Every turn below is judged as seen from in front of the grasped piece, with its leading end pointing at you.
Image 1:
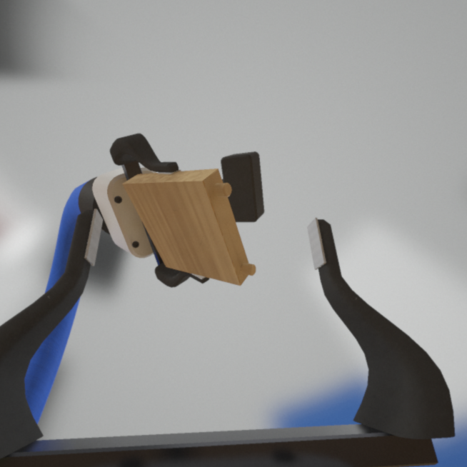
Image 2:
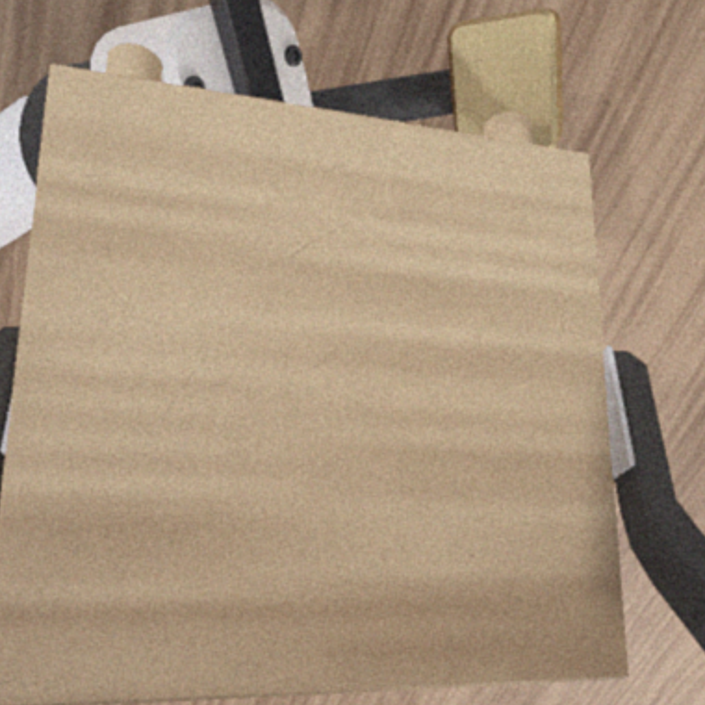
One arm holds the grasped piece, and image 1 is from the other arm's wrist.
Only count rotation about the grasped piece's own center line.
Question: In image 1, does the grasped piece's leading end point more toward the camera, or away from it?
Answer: toward
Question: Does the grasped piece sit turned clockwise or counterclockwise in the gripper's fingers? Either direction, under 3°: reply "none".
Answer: counterclockwise
